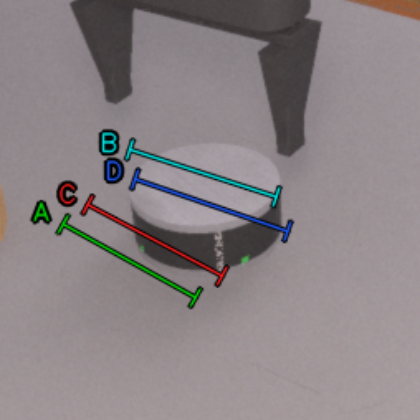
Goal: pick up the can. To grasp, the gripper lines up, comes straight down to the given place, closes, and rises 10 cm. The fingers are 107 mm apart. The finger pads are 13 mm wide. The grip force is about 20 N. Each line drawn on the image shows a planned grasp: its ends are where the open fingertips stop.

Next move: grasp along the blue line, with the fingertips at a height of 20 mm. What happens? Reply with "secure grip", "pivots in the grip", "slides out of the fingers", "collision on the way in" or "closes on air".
secure grip
